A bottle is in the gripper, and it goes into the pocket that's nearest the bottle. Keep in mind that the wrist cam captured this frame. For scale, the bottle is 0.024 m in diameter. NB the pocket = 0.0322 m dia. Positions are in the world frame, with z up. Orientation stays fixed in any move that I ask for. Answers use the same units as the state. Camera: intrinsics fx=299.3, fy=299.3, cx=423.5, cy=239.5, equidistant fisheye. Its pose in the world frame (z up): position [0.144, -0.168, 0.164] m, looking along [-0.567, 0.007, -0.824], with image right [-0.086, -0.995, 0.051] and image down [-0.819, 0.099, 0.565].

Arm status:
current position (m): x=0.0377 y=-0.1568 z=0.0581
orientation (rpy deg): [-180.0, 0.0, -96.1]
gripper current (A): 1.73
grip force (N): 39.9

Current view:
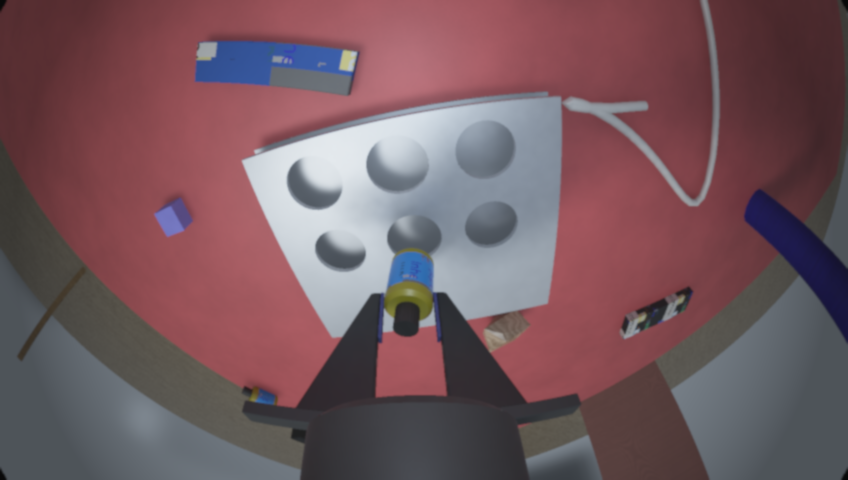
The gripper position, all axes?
x=0.0377 y=-0.1568 z=0.0581

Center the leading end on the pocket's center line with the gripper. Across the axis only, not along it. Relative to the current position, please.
x=0.0084 y=-0.0020 z=0.0000
